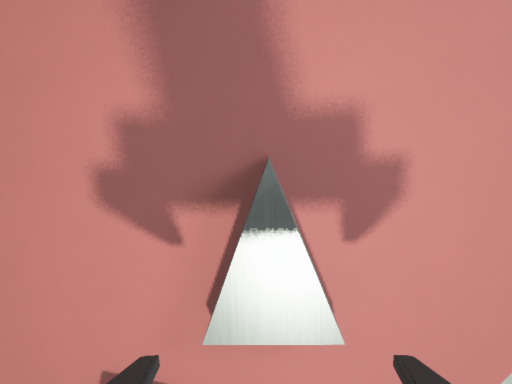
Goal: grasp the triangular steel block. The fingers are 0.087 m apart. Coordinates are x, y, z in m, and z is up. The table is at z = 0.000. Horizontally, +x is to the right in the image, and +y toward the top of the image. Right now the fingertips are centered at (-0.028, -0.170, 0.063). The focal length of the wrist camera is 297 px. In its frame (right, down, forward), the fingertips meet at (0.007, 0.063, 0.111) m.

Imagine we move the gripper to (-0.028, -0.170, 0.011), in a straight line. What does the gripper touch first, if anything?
Nothing

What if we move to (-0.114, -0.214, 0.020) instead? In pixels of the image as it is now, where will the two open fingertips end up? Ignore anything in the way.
(42, 365) and (194, 365)

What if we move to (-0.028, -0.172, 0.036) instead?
(181, 320) and (367, 319)

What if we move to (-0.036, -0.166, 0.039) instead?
(161, 312) and (352, 311)

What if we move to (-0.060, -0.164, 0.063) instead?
(75, 345) and (304, 344)

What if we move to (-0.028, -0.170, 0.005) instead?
(196, 282) and (349, 280)

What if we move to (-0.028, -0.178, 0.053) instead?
(170, 358) and (380, 358)

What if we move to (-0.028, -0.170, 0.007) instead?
(195, 285) and (351, 283)
